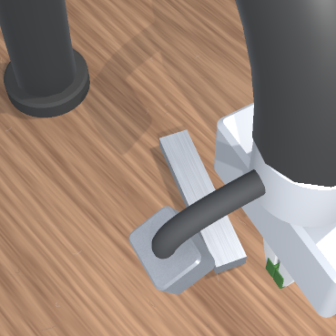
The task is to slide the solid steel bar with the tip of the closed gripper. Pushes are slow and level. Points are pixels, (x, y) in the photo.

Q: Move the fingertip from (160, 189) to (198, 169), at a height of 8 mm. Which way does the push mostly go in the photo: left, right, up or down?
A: right

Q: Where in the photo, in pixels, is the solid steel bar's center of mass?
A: (200, 198)

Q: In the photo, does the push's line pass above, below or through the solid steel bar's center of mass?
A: Above it

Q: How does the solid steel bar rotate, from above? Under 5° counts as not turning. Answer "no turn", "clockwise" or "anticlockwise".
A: clockwise
